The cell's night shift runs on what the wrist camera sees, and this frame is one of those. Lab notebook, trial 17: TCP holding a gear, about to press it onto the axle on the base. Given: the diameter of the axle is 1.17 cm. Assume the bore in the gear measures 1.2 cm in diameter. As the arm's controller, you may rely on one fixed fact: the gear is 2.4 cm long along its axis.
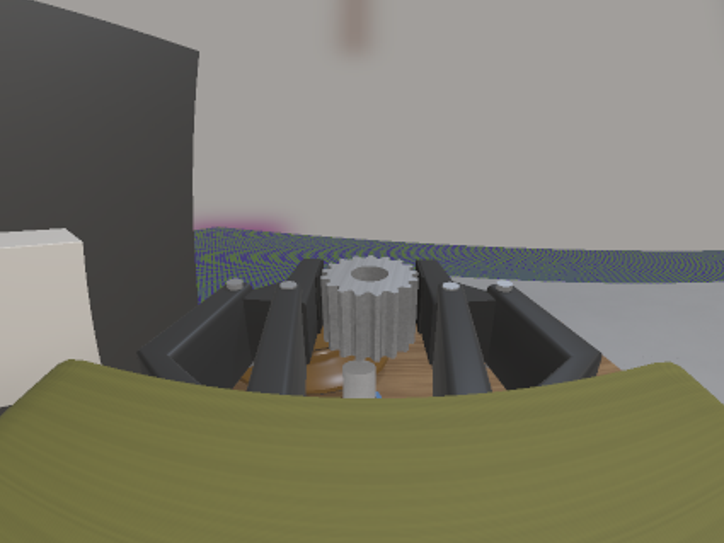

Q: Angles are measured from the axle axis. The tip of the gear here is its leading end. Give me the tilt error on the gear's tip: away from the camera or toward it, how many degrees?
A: Away from the camera, 10.2°
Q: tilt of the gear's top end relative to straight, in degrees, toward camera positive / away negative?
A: +10.2°
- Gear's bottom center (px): (369, 335)
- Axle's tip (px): (359, 367)
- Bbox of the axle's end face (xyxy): [342, 359, 375, 374]
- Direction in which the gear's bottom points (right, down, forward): [-0.01, 0.98, 0.21]
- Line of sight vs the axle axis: 62.1°
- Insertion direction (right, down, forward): [-0.01, 1.00, 0.03]
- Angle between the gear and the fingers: 88.0°
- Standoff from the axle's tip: 13.6 mm
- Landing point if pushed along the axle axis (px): (369, 369)
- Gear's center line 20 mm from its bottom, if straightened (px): (369, 279)
